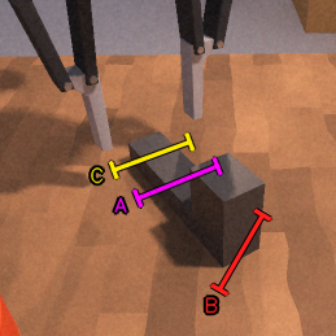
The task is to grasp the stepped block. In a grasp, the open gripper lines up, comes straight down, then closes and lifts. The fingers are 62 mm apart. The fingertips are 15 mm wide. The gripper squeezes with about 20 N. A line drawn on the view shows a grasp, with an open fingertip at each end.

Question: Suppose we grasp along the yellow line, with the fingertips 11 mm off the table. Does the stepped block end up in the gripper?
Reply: Yes.
